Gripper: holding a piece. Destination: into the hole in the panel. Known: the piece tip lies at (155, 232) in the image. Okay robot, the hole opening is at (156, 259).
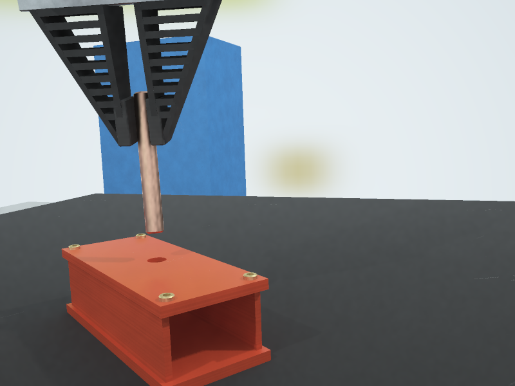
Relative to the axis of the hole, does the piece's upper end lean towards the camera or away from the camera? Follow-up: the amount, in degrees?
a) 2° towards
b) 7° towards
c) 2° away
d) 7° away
d

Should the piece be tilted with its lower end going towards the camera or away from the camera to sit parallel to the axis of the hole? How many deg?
7° away

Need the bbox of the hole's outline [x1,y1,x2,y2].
[147, 257, 166, 262]

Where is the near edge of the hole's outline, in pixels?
(157, 262)

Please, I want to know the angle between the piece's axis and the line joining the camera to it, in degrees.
85

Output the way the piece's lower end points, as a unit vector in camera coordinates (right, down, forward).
[0.09, 1.00, 0.02]

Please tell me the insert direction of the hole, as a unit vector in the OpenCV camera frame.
[0.03, 0.99, 0.14]

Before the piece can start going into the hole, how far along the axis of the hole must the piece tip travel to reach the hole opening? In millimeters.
14 mm

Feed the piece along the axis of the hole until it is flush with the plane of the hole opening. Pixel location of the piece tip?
(156, 259)
